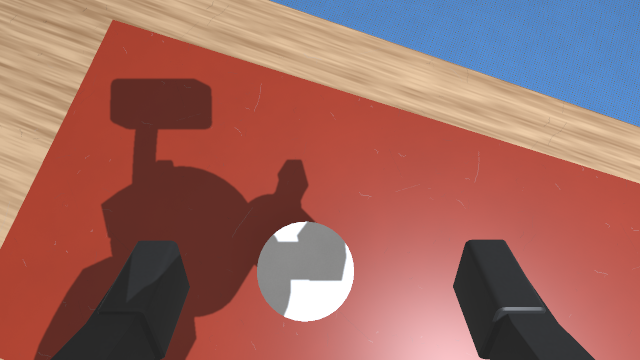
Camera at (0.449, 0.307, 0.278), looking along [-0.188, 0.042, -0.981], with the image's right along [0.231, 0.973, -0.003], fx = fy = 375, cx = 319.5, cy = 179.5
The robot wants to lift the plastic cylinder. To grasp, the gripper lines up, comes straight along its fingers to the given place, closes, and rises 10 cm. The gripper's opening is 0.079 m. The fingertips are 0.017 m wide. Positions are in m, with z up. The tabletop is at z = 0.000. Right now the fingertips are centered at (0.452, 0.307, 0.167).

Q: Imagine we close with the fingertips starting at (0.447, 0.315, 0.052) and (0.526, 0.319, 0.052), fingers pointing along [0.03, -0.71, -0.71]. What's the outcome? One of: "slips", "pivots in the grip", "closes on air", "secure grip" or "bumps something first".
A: bumps something first
